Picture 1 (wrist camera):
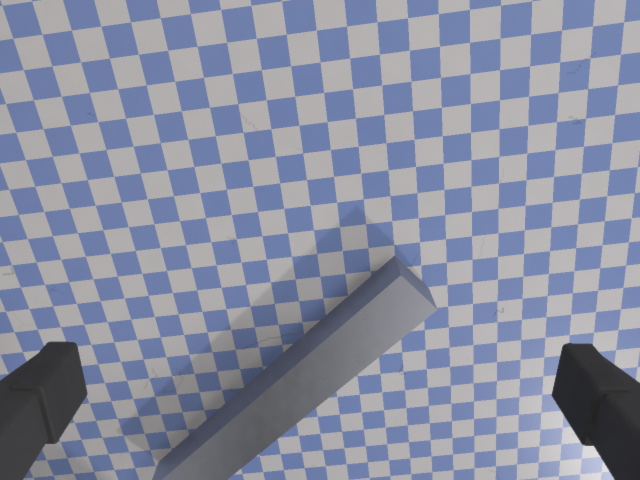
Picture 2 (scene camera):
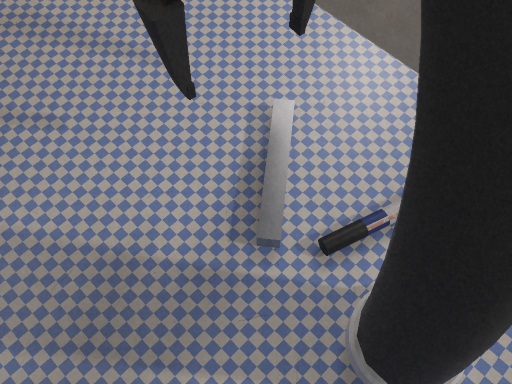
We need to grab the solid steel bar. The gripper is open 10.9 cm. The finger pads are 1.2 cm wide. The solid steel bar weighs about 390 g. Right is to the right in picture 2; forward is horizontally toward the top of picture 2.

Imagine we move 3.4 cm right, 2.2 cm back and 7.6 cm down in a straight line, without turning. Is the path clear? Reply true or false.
true
